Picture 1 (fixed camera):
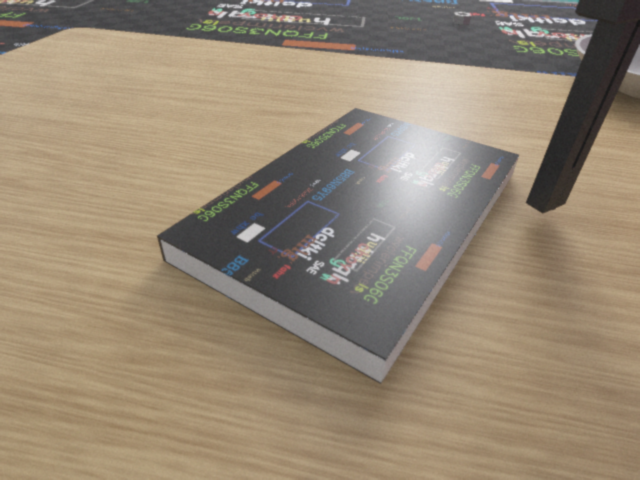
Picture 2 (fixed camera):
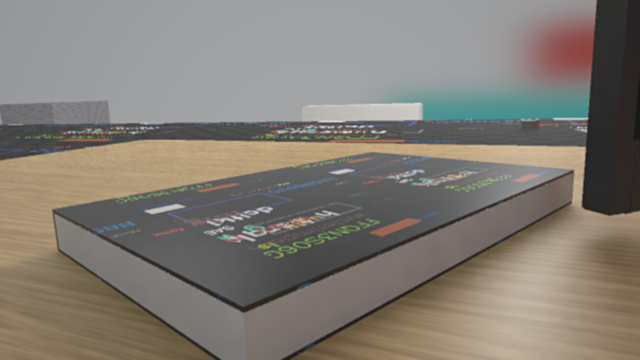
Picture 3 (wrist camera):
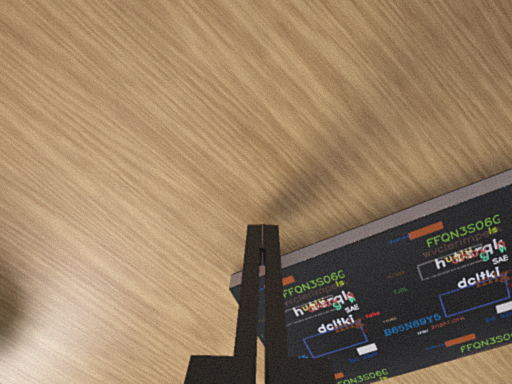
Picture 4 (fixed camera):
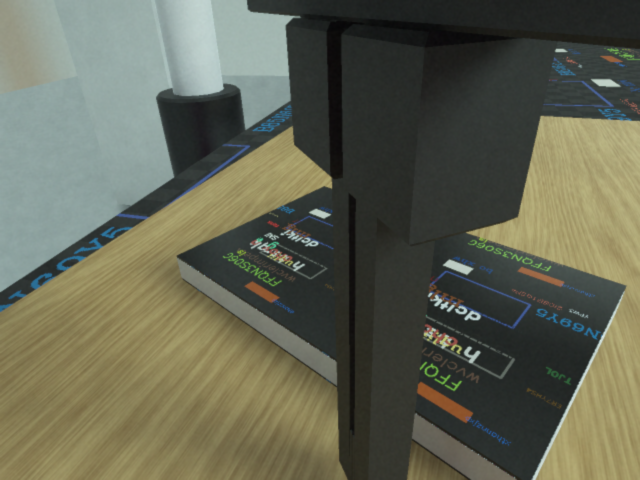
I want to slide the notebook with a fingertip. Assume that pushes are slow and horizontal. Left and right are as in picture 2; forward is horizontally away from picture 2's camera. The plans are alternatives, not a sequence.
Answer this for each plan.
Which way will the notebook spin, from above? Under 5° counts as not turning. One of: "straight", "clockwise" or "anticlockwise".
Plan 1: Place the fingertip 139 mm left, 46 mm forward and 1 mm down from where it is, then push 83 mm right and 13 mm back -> clockwise
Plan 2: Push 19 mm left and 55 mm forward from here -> anticlockwise
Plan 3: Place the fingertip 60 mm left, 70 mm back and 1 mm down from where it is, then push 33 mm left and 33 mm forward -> clockwise
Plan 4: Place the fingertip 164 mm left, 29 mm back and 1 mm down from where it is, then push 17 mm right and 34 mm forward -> clockwise
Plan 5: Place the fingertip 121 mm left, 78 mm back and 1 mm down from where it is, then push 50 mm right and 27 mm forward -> anticlockwise
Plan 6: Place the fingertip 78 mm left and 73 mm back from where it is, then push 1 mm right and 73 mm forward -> clockwise
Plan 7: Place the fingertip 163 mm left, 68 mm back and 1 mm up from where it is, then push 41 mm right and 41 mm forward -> straight
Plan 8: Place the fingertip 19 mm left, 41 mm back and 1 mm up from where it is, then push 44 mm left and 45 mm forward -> straight
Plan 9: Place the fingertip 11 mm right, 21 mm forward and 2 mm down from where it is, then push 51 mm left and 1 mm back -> anticlockwise
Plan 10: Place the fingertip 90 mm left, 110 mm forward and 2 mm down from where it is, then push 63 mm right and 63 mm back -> clockwise
